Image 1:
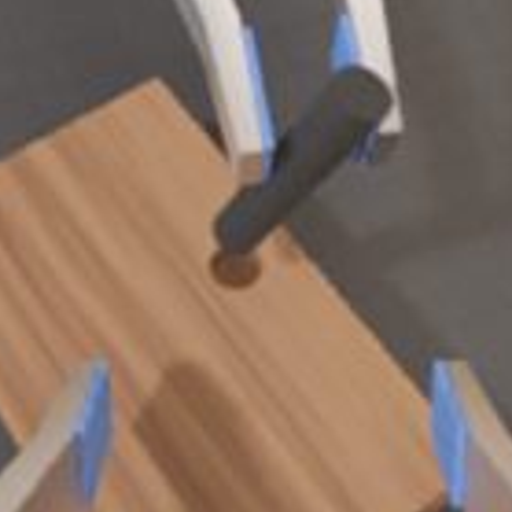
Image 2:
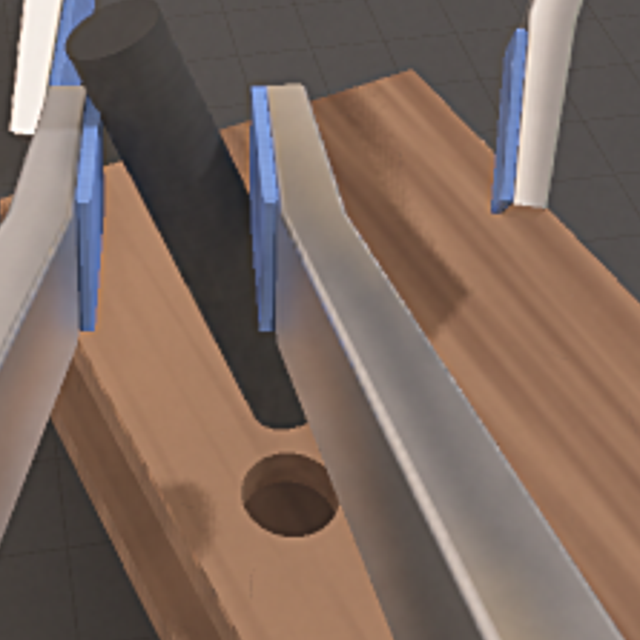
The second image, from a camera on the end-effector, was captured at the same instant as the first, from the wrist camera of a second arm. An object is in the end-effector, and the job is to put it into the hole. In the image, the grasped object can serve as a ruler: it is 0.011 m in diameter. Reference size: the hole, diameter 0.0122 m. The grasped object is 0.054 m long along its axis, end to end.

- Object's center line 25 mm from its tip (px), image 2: (215, 235)
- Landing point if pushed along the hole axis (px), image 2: (289, 487)
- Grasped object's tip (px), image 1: (236, 231)
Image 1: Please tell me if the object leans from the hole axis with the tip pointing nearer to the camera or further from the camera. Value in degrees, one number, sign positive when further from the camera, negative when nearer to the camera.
3
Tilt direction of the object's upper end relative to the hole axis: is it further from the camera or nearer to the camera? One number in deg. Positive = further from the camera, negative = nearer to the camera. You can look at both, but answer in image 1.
-3
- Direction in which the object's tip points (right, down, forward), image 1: [-0.40, 0.42, 0.82]
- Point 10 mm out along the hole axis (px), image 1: (235, 244)
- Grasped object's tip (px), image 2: (294, 393)
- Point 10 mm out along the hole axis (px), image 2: (292, 440)
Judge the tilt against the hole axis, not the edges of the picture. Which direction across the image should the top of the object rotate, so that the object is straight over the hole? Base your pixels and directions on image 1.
Left
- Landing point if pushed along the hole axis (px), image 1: (236, 269)
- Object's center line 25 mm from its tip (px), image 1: (287, 176)
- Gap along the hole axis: 17.2 mm
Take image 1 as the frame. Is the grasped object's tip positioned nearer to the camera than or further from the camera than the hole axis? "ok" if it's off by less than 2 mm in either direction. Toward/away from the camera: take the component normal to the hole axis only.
ok
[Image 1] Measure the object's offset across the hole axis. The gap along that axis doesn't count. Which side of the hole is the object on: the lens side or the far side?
the lens side
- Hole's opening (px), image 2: (290, 494)
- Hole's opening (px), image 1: (235, 265)
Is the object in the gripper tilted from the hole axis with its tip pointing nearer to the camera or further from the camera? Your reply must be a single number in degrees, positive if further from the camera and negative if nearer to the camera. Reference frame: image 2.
-4
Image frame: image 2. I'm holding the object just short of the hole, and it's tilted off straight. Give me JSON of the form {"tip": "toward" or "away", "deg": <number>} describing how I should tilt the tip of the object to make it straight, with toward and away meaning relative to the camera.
{"tip": "away", "deg": 4}
